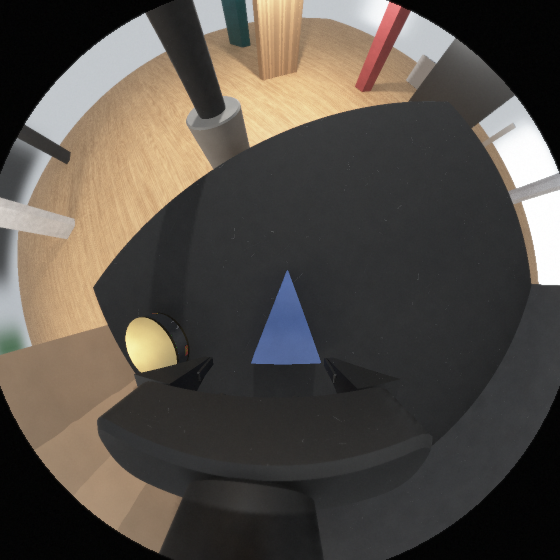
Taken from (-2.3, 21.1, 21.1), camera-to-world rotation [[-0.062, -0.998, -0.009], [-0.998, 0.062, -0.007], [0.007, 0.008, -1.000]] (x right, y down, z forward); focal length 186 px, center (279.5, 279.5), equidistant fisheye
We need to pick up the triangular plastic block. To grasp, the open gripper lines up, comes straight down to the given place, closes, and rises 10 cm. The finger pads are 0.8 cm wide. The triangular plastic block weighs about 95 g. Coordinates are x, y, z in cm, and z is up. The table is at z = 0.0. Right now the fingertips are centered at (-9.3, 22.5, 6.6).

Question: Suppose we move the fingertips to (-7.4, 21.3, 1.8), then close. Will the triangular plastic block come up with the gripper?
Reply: Yes.

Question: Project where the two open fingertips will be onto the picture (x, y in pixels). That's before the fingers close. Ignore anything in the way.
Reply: (236, 326) and (325, 325)

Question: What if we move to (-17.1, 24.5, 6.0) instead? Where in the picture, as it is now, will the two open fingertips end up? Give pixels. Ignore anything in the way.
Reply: (211, 418) and (301, 423)

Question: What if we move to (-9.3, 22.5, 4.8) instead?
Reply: (219, 353) and (319, 353)

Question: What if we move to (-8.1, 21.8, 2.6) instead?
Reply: (230, 334) and (321, 334)

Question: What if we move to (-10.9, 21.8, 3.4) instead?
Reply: (231, 361) and (323, 361)

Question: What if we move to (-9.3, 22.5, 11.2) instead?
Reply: (191, 387) and (339, 390)

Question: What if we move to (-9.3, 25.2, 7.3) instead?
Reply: (183, 361) and (293, 368)

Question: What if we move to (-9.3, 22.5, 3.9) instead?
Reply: (221, 350) and (317, 350)

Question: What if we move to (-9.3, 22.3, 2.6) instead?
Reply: (227, 345) and (317, 345)
